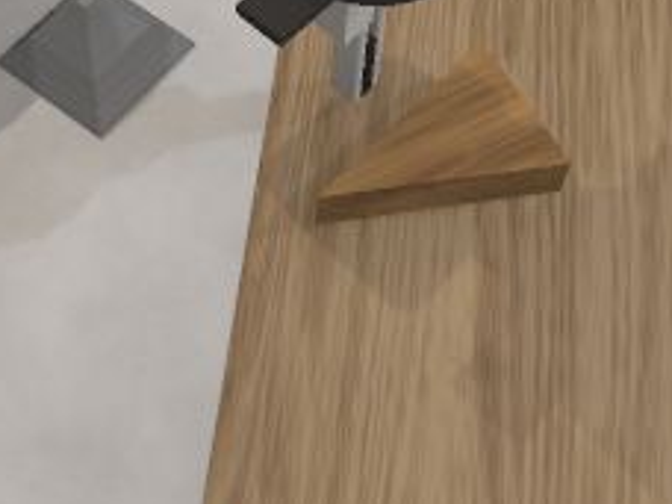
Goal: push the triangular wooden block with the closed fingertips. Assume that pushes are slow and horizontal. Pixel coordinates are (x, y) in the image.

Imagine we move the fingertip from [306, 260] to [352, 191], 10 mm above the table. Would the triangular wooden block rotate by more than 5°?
Yes
